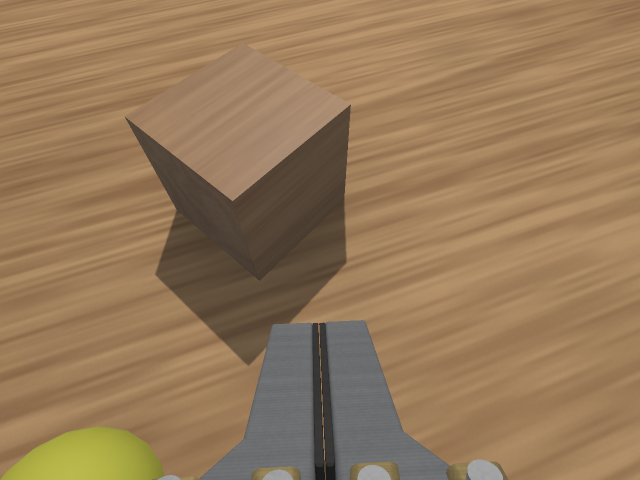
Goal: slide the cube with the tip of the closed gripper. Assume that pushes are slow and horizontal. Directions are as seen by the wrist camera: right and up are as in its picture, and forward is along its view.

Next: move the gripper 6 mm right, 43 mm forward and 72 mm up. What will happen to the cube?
It slides, and turns counterclockwise by about 30° (seen from above).

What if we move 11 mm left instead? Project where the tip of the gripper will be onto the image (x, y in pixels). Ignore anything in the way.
(277, 357)

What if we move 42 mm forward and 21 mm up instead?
(320, 263)

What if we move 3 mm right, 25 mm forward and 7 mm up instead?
(328, 311)

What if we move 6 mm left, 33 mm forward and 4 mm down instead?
(300, 340)

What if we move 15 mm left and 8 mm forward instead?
(263, 348)

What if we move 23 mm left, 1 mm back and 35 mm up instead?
(225, 217)

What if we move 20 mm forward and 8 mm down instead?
(320, 364)
